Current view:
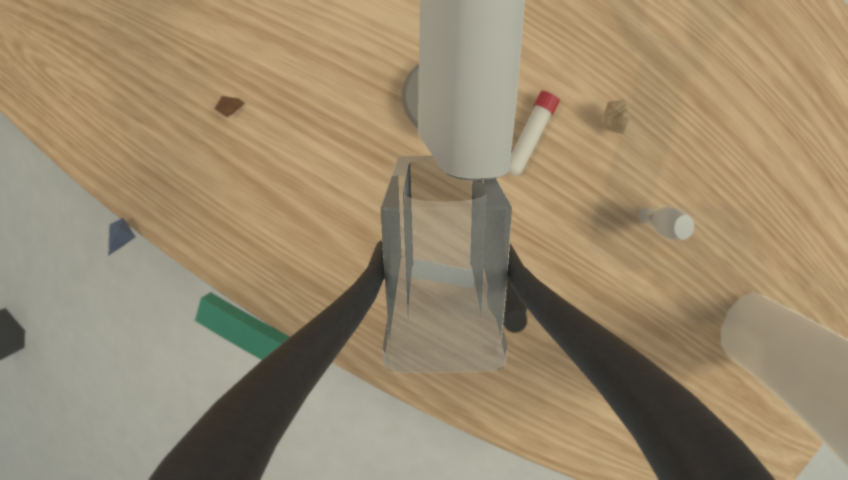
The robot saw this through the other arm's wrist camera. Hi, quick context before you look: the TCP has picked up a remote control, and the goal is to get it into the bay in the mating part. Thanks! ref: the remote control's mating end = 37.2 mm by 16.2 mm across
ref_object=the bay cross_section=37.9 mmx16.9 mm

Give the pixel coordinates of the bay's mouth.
[443, 175]

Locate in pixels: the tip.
[459, 150]

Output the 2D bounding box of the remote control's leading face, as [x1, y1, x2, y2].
[421, 129, 503, 179]

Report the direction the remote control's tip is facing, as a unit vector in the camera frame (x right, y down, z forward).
[-0.02, 0.84, 0.55]

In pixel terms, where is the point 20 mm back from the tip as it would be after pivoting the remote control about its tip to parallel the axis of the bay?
[459, 72]

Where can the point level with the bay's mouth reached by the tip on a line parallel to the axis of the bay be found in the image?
[459, 163]

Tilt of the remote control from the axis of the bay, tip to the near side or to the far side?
Far side

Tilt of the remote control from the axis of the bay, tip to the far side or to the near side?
Far side

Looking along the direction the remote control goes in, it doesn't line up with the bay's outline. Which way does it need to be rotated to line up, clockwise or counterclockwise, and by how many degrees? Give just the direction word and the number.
clockwise 13.5

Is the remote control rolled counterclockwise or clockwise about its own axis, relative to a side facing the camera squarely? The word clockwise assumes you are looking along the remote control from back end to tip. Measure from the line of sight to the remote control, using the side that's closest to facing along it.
Counterclockwise

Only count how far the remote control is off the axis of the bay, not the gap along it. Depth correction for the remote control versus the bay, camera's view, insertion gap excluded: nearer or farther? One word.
nearer

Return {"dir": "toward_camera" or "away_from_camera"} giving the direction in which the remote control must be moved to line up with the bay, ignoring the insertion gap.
{"dir": "toward_camera"}

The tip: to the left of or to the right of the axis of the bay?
Right
